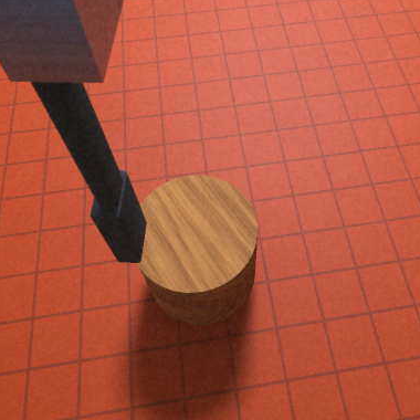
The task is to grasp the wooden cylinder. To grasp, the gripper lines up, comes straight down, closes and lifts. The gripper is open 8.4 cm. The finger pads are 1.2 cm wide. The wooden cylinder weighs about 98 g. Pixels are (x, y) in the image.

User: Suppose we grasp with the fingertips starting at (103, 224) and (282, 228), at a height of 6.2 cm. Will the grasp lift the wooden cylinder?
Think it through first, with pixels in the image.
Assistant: Way in: clear.
Between the pads: nothing. They close 0.5 cm short of it.
Answer: No
